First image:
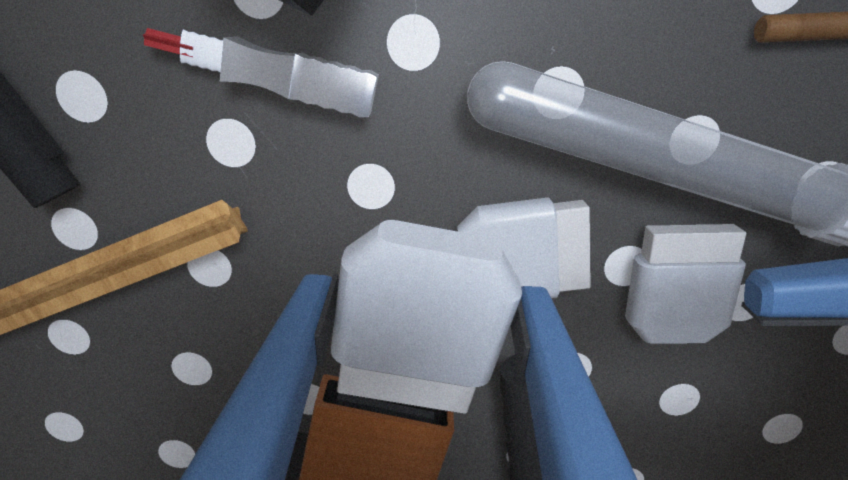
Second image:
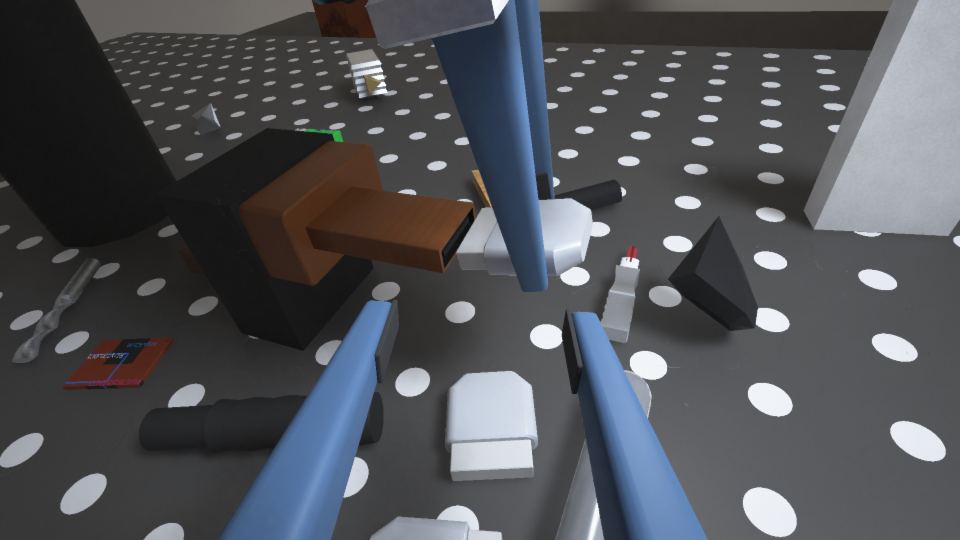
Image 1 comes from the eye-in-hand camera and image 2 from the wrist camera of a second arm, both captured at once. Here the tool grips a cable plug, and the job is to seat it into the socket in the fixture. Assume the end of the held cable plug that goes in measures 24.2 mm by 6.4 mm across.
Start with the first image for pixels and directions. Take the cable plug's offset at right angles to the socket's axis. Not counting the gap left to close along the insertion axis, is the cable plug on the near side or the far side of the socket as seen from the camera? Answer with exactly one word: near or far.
near

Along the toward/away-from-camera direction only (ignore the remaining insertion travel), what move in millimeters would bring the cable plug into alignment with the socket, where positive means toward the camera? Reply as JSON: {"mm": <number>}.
{"mm": -1.9}

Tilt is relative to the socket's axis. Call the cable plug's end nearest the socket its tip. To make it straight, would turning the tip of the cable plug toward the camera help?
Yes

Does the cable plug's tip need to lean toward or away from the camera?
It needs to lean toward the camera.

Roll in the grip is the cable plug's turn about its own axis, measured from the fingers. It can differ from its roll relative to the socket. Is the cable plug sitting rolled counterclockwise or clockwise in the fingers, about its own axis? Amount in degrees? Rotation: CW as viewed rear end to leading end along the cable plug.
clockwise, 1°

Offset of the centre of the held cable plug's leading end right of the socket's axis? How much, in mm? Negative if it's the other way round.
2.5

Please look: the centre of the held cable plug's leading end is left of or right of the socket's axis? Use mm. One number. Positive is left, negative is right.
-2.5

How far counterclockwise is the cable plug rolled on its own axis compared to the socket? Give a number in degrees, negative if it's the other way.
0

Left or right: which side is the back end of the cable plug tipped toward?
Left

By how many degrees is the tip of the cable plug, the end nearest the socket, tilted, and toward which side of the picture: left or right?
2° to the right
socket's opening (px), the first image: (387, 402)
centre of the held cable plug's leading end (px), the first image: (403, 390)
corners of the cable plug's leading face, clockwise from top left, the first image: (342, 367), (466, 387), (467, 414), (336, 393)
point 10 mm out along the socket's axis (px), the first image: (398, 361)
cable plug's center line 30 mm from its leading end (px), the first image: (434, 263)
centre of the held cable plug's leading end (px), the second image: (472, 237)
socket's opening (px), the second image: (459, 236)
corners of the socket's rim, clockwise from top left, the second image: (472, 206), (474, 223), (444, 268), (441, 251)
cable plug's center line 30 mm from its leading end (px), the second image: (570, 234)
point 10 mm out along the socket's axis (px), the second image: (489, 241)
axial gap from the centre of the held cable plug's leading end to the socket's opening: 5.5 mm
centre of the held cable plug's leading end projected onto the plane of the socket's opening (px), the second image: (455, 234)
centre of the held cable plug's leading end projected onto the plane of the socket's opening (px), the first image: (397, 412)
